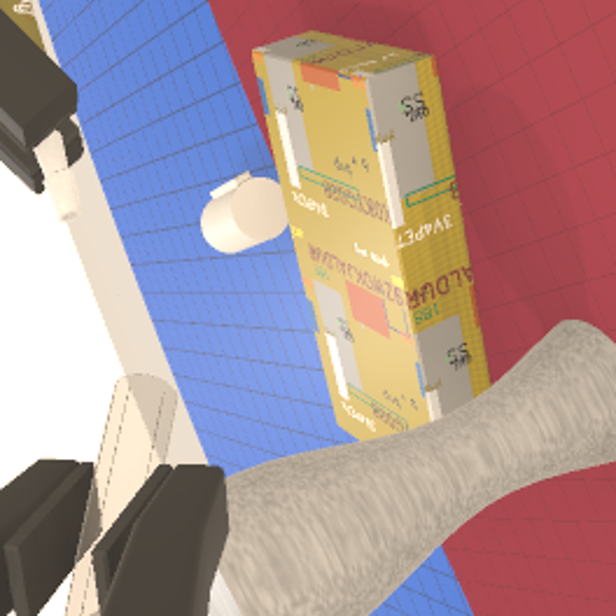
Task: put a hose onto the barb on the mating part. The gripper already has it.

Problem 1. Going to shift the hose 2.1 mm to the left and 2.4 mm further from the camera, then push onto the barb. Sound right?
No. That move goes the wrong way. Swing the hose's tail end 28 degrees to the right and 22 degrees further from the camera, pivoting on its leading end. Shift the hose 2.1 mm to the left and 2.4 mm nearer to the camera. Then guide it straight on.
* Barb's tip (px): (70, 216)
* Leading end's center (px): (146, 391)
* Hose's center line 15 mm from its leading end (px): (127, 478)
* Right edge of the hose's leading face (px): (177, 392)
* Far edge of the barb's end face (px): (72, 220)
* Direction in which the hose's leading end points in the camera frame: [0.01, -0.79, 0.61]
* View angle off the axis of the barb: 67 degrees
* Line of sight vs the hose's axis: 58 degrees
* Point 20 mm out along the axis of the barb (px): (110, 332)
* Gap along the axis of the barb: 29.8 mm
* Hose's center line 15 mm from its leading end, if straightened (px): (181, 484)
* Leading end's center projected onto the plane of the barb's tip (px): (85, 217)
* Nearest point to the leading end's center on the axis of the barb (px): (131, 392)
